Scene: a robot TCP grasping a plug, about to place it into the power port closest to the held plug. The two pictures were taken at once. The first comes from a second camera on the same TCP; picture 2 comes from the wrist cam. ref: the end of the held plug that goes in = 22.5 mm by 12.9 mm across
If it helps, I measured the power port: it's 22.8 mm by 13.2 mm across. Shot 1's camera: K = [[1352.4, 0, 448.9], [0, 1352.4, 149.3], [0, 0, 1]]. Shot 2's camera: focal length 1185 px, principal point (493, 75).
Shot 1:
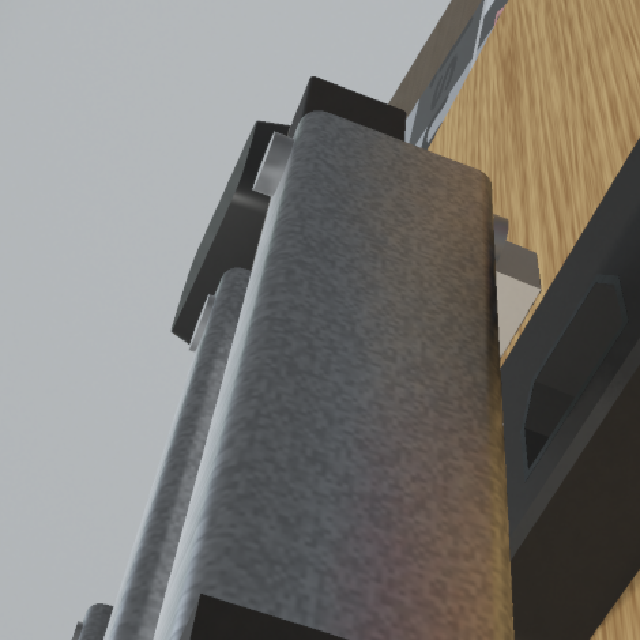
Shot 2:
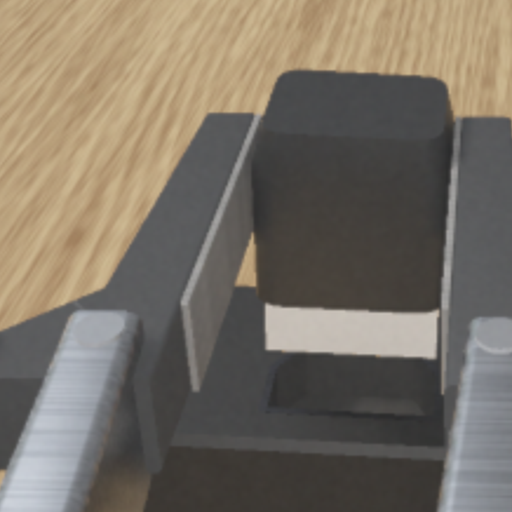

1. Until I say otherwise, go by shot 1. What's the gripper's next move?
It's lined up and straight, so push it straight in.
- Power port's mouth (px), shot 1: (569, 364)
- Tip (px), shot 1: (495, 334)
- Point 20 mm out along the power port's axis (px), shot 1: (415, 303)
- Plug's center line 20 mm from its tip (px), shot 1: (336, 272)
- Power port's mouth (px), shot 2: (355, 378)
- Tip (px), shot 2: (356, 324)
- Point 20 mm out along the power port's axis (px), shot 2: (357, 264)
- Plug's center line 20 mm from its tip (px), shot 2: (357, 202)
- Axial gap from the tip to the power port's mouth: 9.8 mm
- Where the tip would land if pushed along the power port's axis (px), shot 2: (355, 378)
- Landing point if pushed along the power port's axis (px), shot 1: (569, 364)
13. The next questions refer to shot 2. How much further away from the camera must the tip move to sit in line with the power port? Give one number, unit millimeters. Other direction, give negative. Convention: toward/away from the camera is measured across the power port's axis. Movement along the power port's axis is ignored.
0.0
